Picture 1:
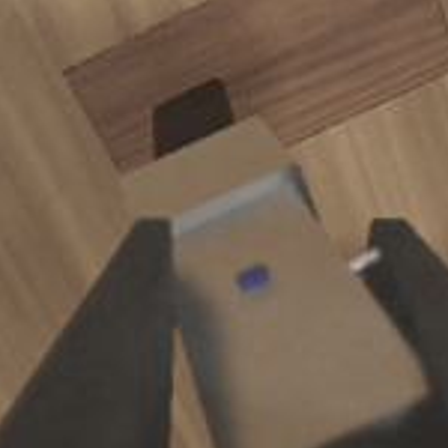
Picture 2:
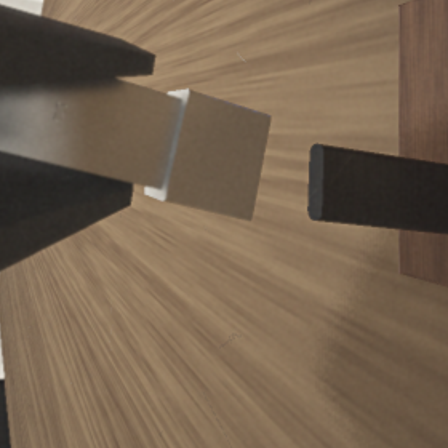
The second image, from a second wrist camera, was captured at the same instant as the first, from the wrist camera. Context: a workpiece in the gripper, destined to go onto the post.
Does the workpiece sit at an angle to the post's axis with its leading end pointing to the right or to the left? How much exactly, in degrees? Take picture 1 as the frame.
left, 6.9°
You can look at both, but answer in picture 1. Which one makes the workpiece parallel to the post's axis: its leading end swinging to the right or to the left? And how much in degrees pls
right, 6.9°
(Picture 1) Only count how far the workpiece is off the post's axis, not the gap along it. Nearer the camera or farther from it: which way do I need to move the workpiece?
Farther from it.
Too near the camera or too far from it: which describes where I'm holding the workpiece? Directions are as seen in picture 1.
Too near the camera.
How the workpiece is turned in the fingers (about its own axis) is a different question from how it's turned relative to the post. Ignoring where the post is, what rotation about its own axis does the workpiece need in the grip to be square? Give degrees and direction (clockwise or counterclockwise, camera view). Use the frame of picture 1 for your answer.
21.5° clockwise
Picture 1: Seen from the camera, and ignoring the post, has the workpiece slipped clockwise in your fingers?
No
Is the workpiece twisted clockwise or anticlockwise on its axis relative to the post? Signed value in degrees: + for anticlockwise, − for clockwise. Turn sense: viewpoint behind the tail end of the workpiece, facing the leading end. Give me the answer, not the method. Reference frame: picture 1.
-3.3
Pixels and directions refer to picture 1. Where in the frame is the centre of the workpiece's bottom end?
(201, 175)
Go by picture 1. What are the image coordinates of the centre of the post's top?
(200, 174)
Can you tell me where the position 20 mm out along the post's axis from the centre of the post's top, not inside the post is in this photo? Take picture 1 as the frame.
(211, 243)
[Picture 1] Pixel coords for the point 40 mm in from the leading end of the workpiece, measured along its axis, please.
(294, 363)
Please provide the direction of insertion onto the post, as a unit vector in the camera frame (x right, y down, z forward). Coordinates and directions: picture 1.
[-0.09, -0.44, 0.89]
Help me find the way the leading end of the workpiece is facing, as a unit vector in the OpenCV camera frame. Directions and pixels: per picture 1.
[-0.21, -0.42, 0.88]
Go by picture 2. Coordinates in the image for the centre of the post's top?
(315, 181)
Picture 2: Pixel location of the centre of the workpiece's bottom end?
(248, 165)
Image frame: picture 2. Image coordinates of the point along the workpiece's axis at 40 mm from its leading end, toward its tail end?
(27, 104)
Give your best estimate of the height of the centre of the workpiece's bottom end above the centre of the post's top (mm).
10.7 mm
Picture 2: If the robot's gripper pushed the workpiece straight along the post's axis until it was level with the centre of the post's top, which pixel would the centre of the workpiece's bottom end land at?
(299, 172)
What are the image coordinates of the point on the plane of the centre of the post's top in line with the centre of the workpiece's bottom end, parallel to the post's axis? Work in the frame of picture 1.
(196, 144)
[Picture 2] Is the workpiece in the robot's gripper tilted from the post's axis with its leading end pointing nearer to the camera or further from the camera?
further
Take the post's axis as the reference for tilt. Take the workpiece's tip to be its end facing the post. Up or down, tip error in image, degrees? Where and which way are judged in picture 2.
Down 6.5°
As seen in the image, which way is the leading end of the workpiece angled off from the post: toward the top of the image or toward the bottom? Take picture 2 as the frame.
bottom
